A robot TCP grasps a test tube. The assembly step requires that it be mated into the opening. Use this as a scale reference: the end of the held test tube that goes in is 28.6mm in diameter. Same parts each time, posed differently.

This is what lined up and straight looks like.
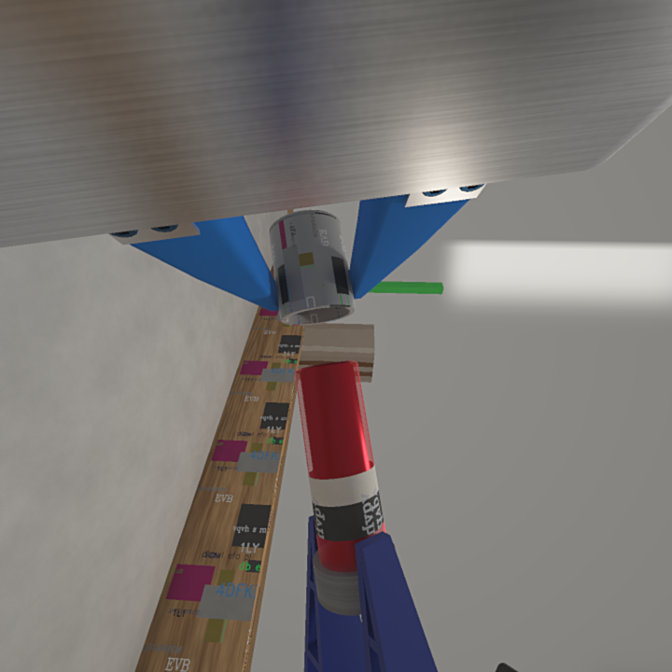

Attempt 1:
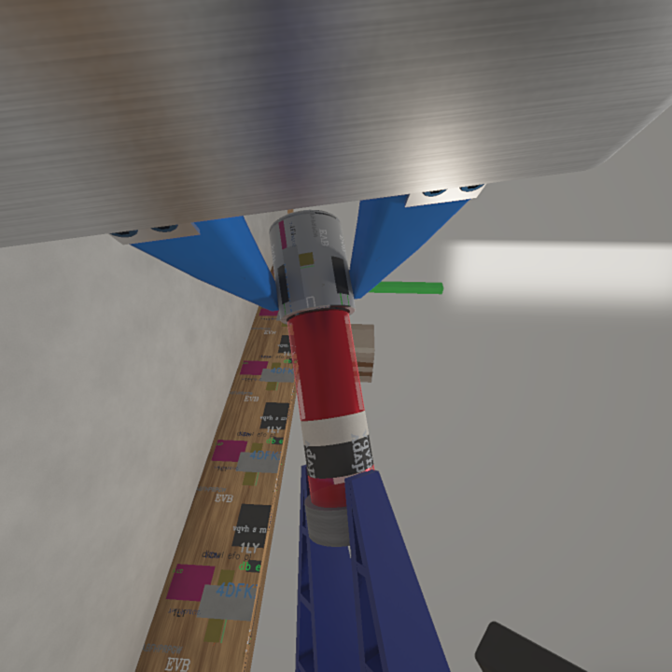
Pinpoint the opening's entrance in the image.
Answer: (318, 316)
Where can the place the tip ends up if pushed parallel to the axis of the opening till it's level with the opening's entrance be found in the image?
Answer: (317, 316)
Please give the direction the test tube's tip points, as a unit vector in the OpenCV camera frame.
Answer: [-0.15, -0.98, 0.15]

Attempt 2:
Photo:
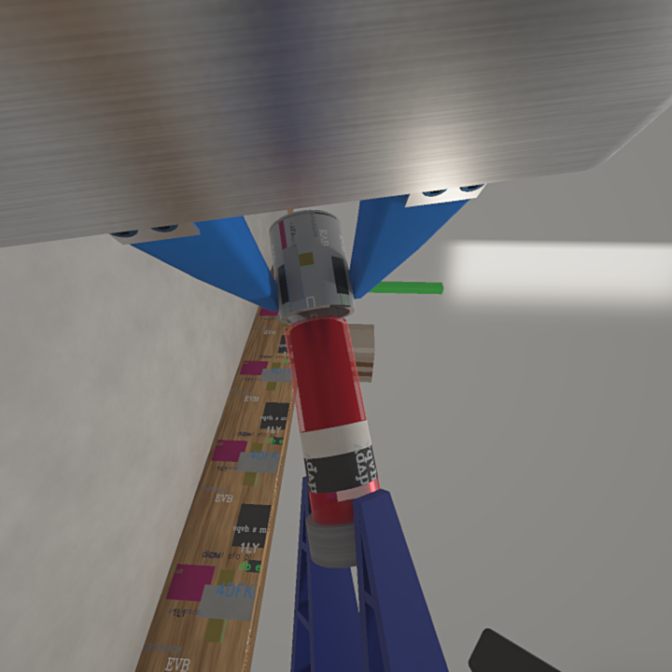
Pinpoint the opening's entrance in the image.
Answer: (318, 316)
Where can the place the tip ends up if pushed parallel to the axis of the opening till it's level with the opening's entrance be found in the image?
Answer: (314, 316)
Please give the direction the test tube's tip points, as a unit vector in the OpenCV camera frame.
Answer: [-0.18, -0.96, 0.23]

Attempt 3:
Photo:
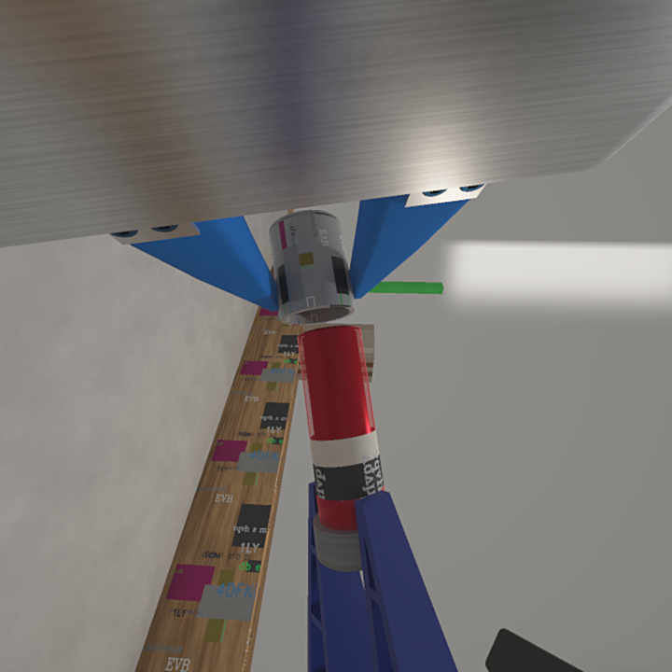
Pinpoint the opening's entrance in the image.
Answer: (318, 316)
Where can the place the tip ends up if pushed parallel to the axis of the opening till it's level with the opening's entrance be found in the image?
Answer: (325, 313)
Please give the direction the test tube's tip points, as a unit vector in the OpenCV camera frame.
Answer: [-0.14, -0.98, 0.13]

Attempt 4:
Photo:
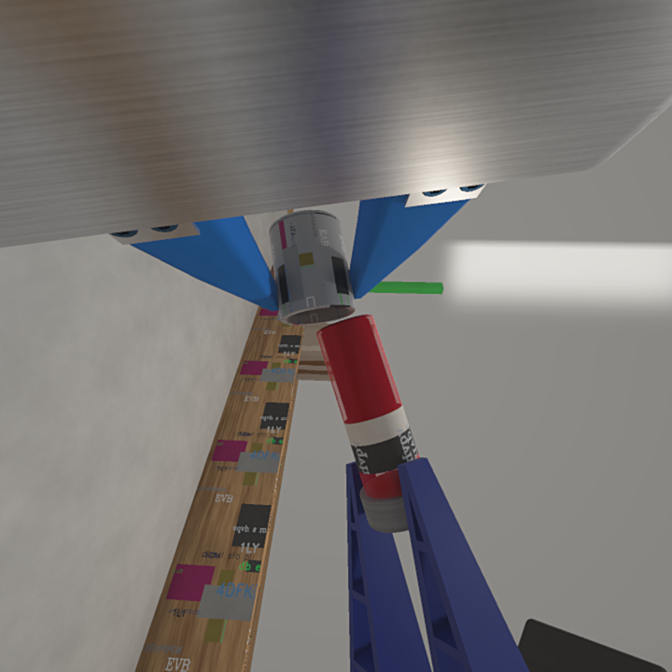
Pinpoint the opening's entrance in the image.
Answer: (318, 316)
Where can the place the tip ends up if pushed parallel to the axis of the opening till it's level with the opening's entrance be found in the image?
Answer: (342, 316)
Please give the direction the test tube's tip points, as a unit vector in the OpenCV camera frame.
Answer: [-0.30, -0.95, 0.09]

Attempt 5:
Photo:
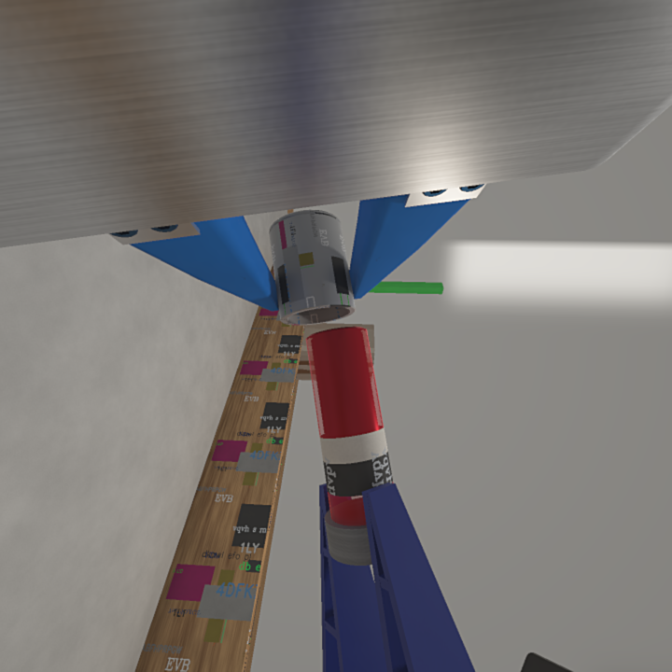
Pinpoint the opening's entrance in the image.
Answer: (318, 316)
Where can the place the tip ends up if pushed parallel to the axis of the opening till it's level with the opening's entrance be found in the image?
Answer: (333, 315)
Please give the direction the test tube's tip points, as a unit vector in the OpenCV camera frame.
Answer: [-0.15, -0.98, 0.15]

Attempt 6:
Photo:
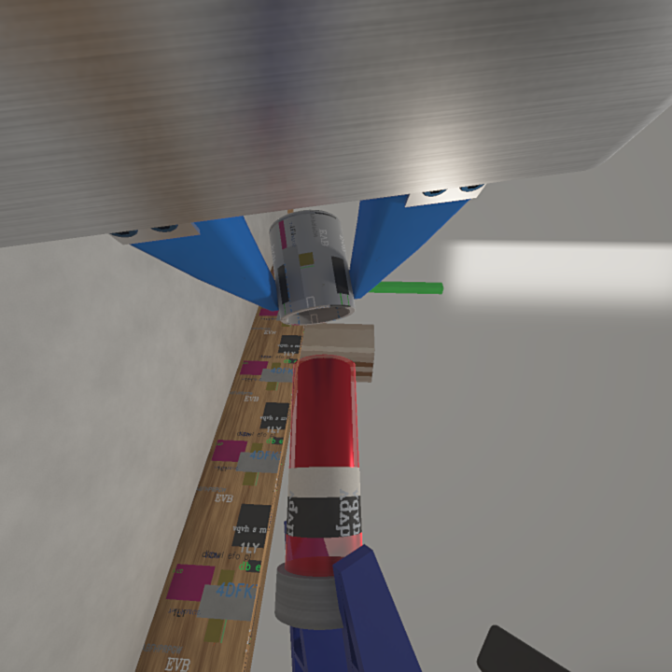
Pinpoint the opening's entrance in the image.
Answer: (318, 316)
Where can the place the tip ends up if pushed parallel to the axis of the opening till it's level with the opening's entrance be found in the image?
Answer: (317, 318)
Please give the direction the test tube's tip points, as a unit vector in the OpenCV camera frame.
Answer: [-0.01, -0.91, 0.41]

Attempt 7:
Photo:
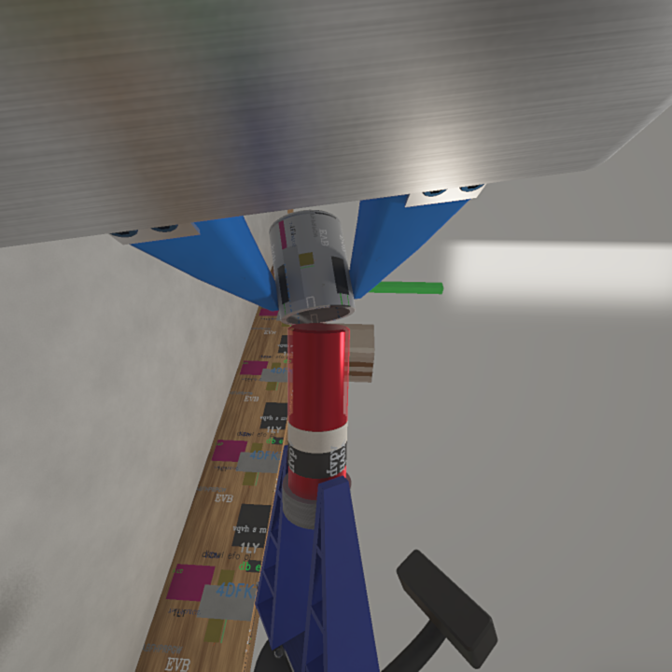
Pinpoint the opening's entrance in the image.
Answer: (318, 316)
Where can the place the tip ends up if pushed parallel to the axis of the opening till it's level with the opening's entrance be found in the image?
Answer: (317, 316)
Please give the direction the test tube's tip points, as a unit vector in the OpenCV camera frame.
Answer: [0.02, -0.99, -0.16]
